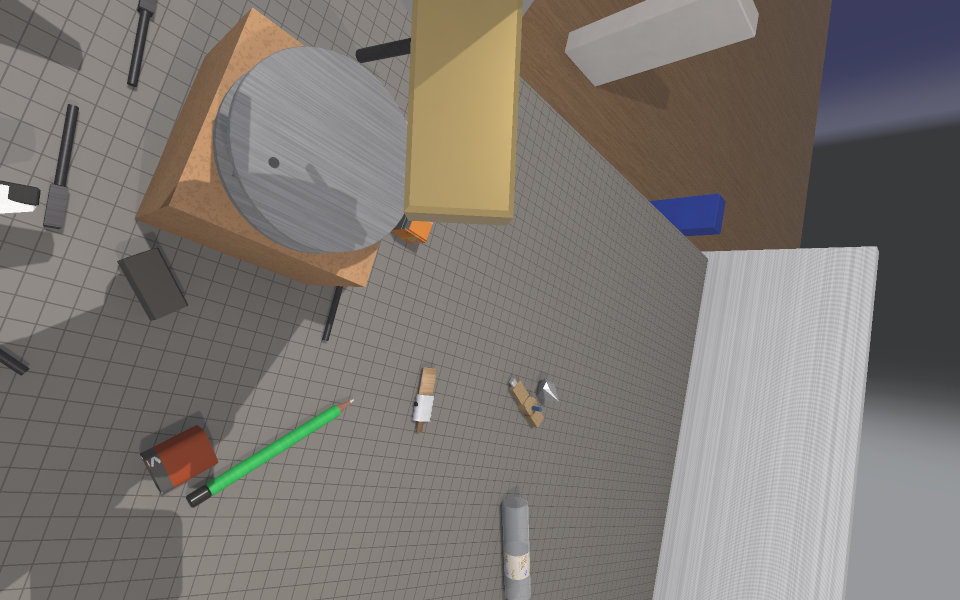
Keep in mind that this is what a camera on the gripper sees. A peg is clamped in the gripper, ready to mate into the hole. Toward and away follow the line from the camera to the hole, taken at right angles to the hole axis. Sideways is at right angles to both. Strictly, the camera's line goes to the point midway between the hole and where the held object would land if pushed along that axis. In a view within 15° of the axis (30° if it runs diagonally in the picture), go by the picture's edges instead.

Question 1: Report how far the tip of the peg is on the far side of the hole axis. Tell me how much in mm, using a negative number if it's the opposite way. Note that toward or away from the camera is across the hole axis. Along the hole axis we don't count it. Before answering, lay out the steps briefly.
Tip at [360, 56], hole at [273, 162]
Gap along the axis ≈ 64.4 mm
Pushed straight in, it lands at [278, 104]
Its miss has a component of 34.3 px farther from the camera
Scale that way ≈ 2.19 px/mm
Offset = 34.3 / 2.19 = 15.7 mm
=> 15.7

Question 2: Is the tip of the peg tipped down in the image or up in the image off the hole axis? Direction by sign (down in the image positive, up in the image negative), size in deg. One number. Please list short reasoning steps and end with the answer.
Tip at [360, 56]
20 mm back along its center line: [406, 46]
If it were straight, that would be at [396, 34]
The difference has a component of 14.9 px down in the image
At about 3.82 px/mm, that's 14.9 / 3.82 = 3.9 mm
Its rear end leans asin(3.9 / 20) = 11° that way, so its tip points up in the image
=> -11

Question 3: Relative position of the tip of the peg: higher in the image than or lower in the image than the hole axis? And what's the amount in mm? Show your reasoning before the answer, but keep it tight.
Tip at [360, 56], hole at [273, 162]
Gap along the axis ≈ 64.4 mm
Pushed straight in, it lands at [278, 104]
Its miss has a component of 49.9 px up in the image
Scale that way ≈ 2.68 px/mm
Offset = 49.9 / 2.68 = 18.6 mm
=> Higher, 18.6 mm

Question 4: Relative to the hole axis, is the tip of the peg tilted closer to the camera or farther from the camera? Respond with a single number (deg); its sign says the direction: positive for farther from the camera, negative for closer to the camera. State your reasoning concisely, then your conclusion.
Tip at [360, 56]
20 mm back along its center line: [406, 46]
If it were straight, that would be at [396, 34]
The difference has a component of 5.3 px farther from the camera
At about 2.5 px/mm, that's 5.3 / 2.5 = 2.1 mm
Its rear end leans asin(2.1 / 20) = 6° that way, so its tip points closer to the camera
=> -6

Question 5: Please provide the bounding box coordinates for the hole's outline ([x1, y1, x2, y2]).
[268, 157, 279, 168]

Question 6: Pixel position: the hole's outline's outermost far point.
[278, 160]

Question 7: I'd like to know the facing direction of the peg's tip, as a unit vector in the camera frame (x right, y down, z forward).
[-0.82, -0.13, 0.56]
